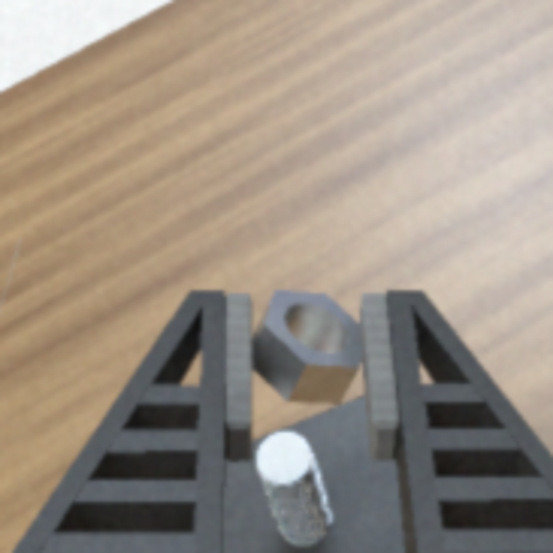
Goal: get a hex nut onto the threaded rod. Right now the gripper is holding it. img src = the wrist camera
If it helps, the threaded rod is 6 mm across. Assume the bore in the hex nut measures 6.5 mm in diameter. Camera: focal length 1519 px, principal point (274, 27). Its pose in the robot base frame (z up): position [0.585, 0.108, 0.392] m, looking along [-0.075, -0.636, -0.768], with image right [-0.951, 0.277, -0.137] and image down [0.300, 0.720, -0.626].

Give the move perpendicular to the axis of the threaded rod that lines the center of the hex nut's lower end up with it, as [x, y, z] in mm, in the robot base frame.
[3.7, 0.8, 0.0]

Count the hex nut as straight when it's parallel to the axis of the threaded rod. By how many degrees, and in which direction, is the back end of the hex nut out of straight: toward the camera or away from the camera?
14°, away from the camera

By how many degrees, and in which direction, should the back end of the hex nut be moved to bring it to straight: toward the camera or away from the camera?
14°, toward the camera

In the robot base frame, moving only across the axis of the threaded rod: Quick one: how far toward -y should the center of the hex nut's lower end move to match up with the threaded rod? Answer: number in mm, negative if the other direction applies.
-1

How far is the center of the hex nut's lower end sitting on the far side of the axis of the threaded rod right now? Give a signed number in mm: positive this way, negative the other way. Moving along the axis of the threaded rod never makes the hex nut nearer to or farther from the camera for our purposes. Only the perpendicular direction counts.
1

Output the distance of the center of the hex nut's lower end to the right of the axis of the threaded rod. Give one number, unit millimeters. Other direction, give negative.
4

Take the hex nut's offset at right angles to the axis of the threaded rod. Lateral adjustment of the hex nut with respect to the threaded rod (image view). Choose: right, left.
Left

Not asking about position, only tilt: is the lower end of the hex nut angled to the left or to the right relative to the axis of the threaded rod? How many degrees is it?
left, 34°

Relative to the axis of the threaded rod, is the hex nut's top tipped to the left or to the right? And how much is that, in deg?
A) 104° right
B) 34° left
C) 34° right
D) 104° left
C

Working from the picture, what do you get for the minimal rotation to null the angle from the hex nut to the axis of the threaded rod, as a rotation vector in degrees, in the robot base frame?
[-12, 34, 0]

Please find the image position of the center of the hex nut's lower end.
(296, 367)

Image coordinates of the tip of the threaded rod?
(284, 457)

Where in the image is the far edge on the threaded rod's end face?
(276, 431)

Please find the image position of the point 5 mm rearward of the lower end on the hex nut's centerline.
(316, 328)

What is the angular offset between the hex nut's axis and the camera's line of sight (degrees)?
52°

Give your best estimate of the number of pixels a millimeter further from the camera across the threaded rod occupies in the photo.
9.3

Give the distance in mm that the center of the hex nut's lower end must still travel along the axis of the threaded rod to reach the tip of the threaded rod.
16 mm

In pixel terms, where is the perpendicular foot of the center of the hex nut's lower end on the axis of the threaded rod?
(261, 387)

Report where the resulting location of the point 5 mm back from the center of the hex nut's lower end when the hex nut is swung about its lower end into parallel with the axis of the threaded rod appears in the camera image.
(289, 342)

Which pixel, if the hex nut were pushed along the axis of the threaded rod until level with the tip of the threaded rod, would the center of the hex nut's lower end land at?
(316, 438)
